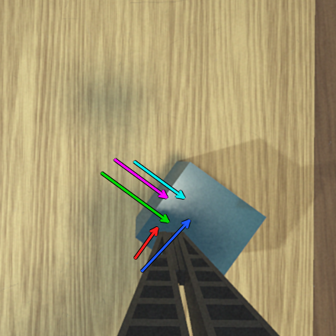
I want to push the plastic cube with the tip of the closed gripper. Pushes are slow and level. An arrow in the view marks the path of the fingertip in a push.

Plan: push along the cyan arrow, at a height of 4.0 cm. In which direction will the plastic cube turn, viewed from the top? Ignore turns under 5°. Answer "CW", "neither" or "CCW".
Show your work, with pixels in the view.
The push goes from [134, 161] to [183, 197].
In the view, it goes mostly right.
The center of mass is at [191, 217]. Projected to the push's height, it's at [194, 220].
The push's line passes above the center of mass.
Pushing right, above the center of mass, turns it clockwise.
Answer: CW
